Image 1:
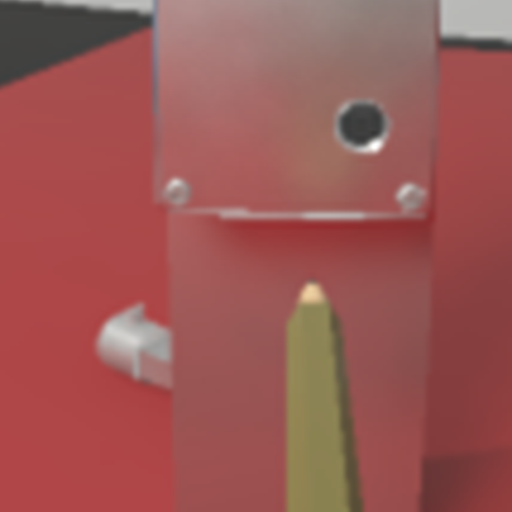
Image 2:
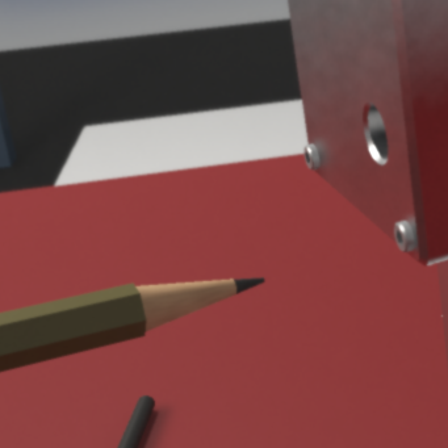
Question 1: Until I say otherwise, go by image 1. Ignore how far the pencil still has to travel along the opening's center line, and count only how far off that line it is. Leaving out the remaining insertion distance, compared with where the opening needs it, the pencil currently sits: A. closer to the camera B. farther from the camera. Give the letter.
B
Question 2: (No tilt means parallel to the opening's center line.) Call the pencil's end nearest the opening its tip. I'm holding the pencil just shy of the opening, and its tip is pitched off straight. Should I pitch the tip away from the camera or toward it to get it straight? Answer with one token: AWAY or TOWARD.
TOWARD
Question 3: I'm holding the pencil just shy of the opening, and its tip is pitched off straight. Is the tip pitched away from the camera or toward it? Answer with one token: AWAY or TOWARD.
AWAY
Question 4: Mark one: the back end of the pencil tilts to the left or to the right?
right
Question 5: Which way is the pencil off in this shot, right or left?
It's off to the left.
